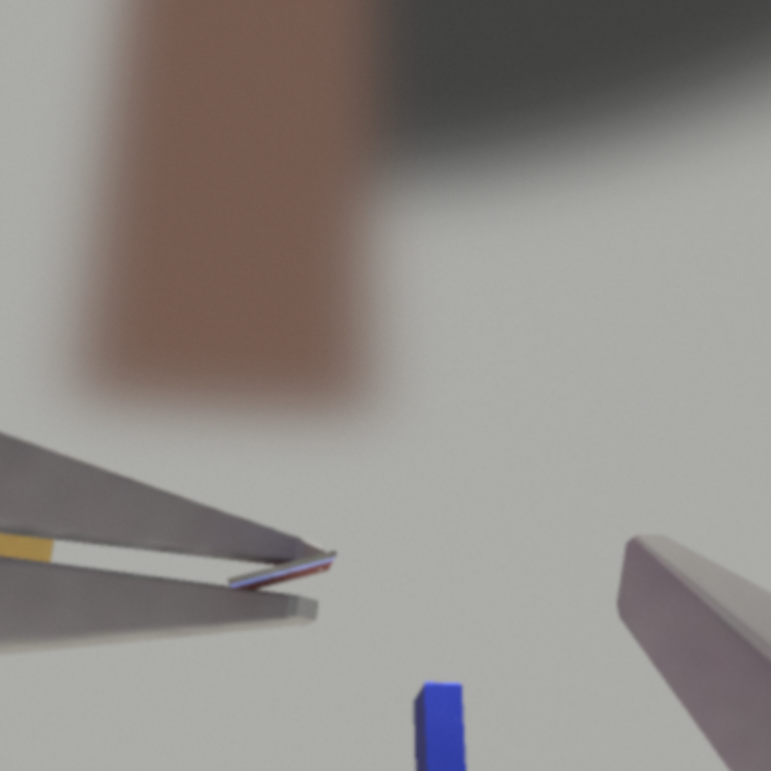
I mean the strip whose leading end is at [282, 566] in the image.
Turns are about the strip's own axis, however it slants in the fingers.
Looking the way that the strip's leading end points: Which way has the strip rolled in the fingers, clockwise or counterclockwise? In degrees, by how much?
clockwise, 23°
